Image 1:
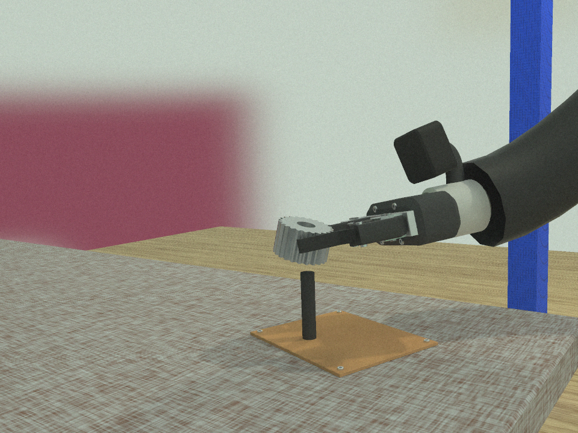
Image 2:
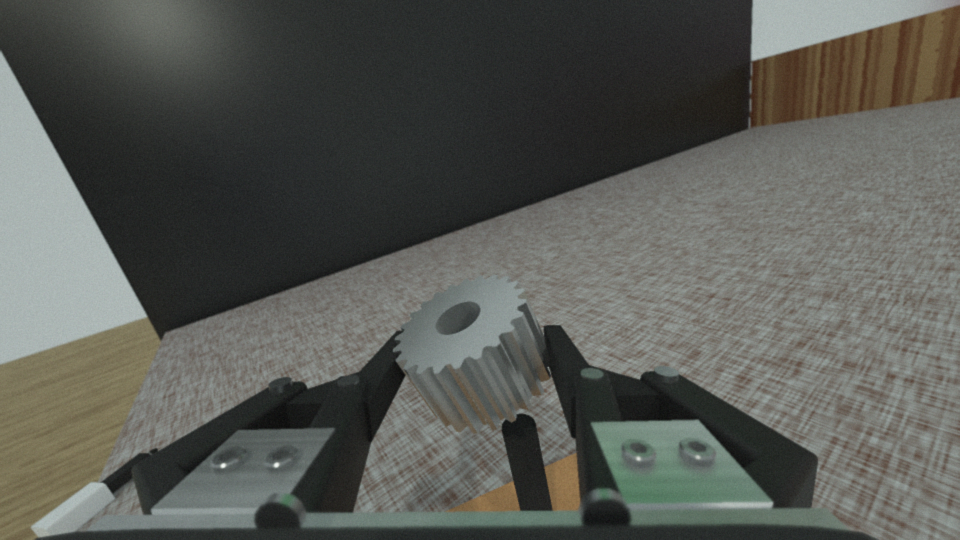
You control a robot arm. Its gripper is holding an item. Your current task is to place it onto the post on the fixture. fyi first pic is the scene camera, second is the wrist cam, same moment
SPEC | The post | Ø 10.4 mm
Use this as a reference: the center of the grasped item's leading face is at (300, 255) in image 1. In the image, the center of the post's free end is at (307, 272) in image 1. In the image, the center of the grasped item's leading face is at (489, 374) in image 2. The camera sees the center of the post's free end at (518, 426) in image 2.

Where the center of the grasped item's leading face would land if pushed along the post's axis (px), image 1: (300, 274)
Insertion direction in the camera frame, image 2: [0.20, 0.93, 0.31]
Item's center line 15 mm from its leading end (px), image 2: (469, 338)
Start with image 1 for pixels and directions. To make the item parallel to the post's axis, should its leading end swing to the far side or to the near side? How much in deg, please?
7.8 deg to the near side
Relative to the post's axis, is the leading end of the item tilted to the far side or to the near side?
Far side
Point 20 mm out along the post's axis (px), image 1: (306, 245)
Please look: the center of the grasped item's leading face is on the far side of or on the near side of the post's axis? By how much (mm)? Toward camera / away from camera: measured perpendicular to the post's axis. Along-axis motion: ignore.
7.7 mm to the near side
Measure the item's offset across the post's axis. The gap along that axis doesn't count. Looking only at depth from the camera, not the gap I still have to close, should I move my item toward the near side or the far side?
Toward the far side.
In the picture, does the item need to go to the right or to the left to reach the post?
It needs to go to the right.
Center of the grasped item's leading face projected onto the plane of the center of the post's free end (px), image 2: (498, 412)
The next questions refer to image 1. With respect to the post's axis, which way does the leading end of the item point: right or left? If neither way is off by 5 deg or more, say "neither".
Left
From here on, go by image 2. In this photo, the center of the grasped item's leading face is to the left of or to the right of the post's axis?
Left
